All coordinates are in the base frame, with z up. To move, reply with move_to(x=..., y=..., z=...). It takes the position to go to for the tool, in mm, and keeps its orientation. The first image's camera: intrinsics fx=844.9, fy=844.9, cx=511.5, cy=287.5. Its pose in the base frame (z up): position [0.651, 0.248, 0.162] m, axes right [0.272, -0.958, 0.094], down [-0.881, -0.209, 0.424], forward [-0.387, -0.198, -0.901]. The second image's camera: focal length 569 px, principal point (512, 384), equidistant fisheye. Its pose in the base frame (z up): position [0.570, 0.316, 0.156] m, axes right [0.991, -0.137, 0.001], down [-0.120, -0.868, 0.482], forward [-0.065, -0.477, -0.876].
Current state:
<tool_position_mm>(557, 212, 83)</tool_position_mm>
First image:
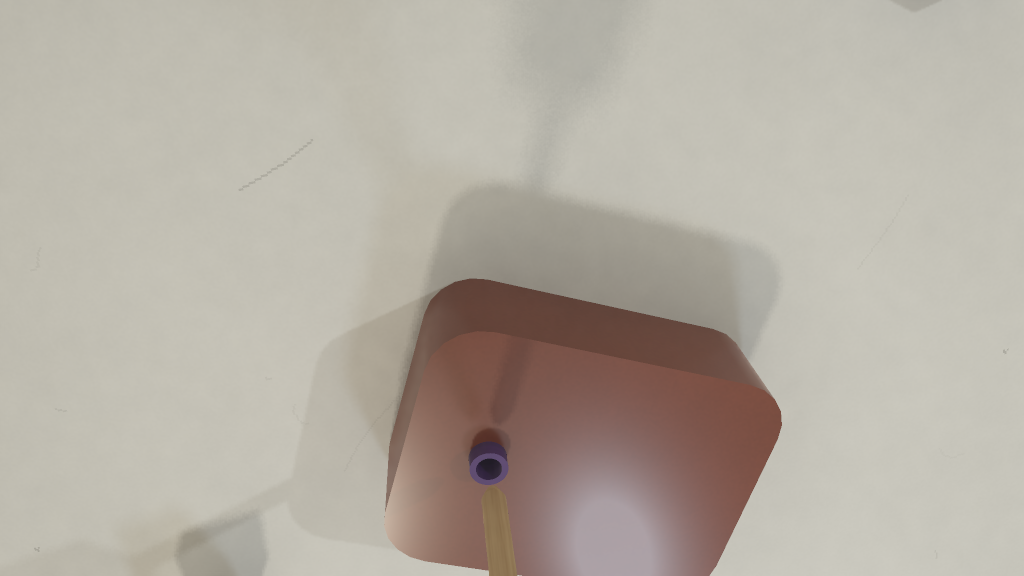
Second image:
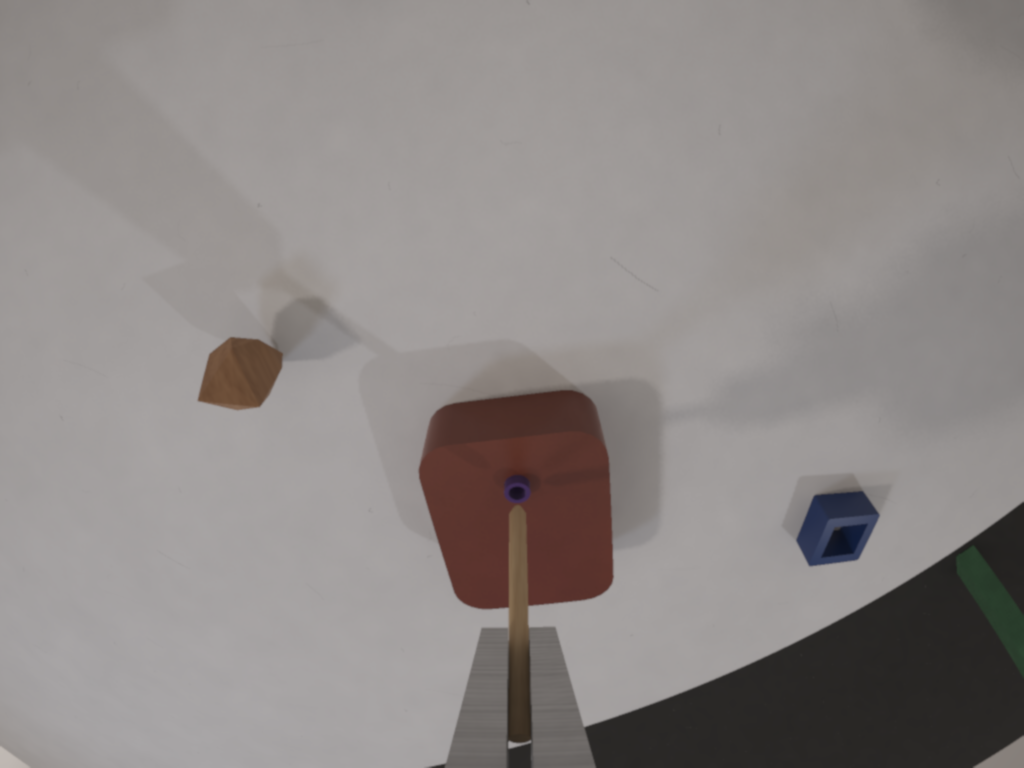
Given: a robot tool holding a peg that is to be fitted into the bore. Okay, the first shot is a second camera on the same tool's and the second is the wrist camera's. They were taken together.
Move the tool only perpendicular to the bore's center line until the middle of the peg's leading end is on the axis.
move_to(x=557, y=212, z=83)
